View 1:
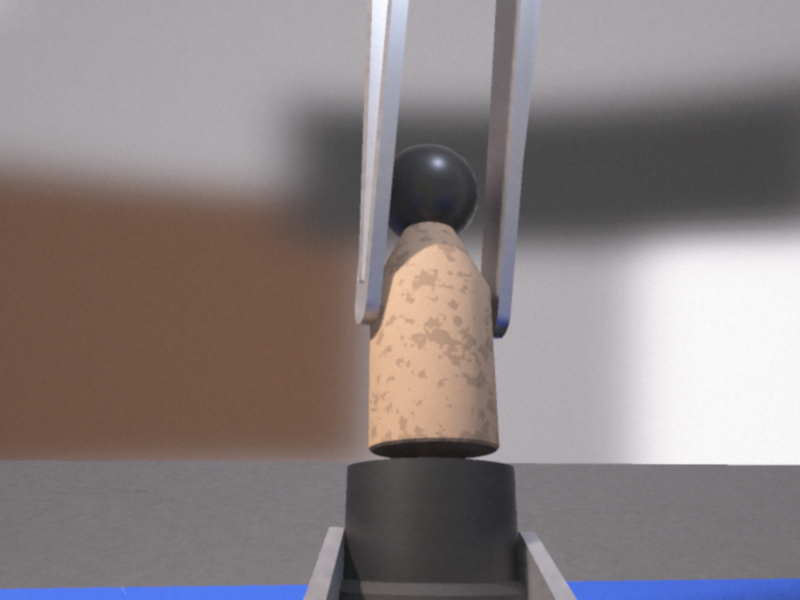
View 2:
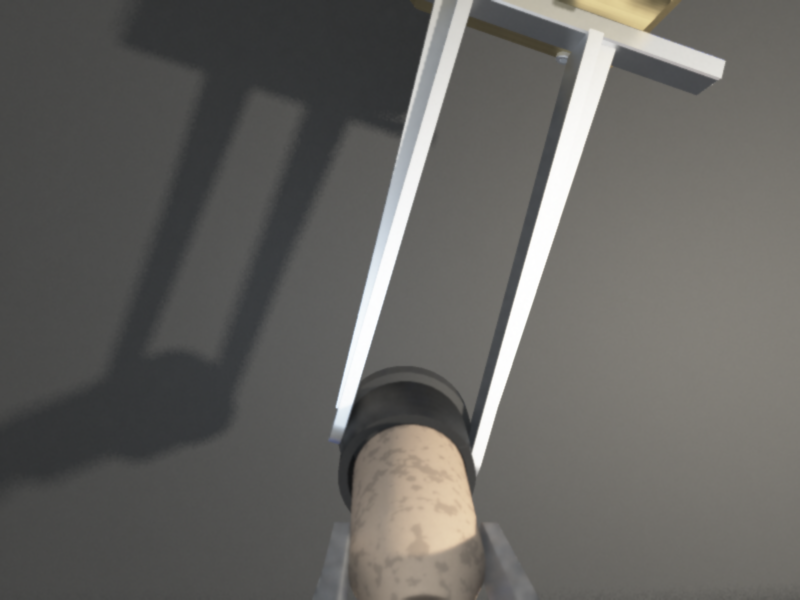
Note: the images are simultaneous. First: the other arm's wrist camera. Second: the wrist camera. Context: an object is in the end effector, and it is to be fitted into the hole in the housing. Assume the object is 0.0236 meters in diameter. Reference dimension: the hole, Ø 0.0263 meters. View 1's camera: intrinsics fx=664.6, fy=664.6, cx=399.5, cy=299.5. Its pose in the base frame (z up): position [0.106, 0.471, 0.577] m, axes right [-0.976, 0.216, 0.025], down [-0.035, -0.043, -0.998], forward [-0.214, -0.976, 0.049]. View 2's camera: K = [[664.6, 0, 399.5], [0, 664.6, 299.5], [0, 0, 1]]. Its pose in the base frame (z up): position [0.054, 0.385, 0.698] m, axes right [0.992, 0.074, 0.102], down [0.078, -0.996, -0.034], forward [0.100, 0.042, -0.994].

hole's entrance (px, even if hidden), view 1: x=430, y=468
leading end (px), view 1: x=433, y=451
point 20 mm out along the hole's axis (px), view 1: x=429, y=363
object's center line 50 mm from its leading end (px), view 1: x=428, y=208
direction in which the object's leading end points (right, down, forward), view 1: [0.00, 0.93, -0.37]
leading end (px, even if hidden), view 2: x=409, y=473
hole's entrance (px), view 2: x=407, y=478
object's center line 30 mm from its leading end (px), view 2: x=416, y=567
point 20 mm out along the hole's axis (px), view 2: x=410, y=533
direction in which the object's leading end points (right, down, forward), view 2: [-0.03, -0.28, 0.96]
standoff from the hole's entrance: 2.7 mm
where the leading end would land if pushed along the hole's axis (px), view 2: x=408, y=467
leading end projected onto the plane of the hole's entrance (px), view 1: x=433, y=467
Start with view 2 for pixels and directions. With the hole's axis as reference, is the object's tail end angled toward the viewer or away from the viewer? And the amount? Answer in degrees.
away, 1 degree
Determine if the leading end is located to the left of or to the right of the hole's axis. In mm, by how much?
right, 0.5 mm
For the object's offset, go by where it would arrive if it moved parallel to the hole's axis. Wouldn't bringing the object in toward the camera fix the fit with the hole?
No
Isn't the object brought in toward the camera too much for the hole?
Yes
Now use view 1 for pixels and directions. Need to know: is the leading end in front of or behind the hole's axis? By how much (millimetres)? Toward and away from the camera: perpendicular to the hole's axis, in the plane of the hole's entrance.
in front, 2.6 mm
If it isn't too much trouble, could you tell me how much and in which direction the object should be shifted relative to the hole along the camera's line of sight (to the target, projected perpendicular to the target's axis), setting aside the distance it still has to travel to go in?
2.6 mm away from the camera
